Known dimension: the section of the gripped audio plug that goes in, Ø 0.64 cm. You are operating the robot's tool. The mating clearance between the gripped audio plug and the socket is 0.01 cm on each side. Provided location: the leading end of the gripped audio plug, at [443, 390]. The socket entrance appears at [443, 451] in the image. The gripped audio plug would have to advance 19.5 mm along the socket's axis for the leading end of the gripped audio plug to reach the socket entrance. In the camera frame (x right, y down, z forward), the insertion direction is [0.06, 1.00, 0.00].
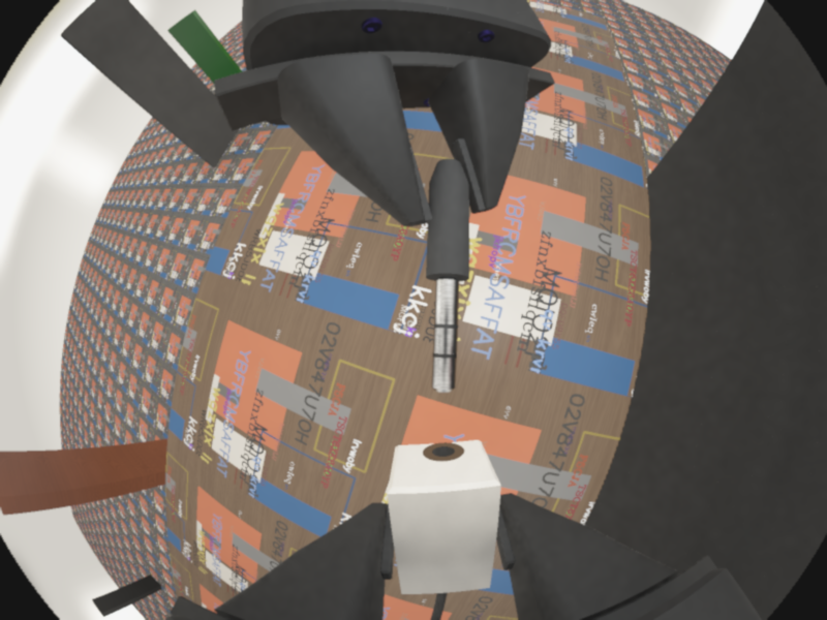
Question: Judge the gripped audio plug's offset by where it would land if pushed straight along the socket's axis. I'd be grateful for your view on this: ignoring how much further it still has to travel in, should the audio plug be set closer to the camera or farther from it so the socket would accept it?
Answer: farther
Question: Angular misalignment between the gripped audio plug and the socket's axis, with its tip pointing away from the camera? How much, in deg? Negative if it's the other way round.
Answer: -5
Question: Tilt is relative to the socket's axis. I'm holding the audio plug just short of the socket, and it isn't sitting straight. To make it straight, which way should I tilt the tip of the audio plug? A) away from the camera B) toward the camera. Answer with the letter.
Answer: A
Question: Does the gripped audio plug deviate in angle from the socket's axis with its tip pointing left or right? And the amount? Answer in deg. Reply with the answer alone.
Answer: left, 5°
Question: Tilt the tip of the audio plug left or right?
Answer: Right
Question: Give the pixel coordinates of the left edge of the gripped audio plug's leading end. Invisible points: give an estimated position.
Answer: [434, 390]
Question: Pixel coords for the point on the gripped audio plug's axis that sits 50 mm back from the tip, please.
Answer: [448, 209]
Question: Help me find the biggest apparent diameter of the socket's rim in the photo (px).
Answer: 23 px
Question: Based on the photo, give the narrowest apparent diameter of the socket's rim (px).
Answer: 10 px
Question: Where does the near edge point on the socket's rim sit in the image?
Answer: [443, 456]
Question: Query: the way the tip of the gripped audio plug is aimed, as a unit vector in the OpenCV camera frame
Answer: [-0.04, 1.00, -0.09]
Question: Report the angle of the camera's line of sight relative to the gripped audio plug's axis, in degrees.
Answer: 80°
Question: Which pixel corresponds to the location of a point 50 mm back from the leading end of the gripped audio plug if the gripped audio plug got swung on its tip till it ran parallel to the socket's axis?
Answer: [431, 203]
